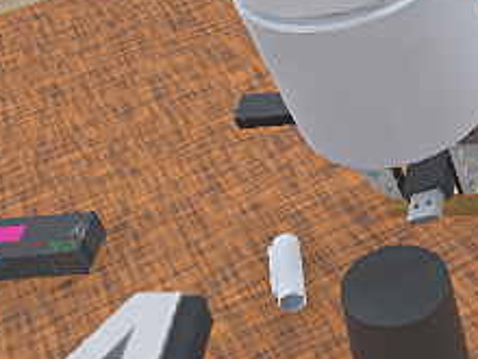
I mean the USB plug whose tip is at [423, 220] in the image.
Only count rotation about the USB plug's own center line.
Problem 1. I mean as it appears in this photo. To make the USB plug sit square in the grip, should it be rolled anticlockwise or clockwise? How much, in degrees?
16.5° clockwise
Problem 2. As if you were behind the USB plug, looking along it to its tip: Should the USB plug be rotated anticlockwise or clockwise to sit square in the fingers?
anticlockwise
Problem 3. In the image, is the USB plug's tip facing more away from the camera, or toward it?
toward
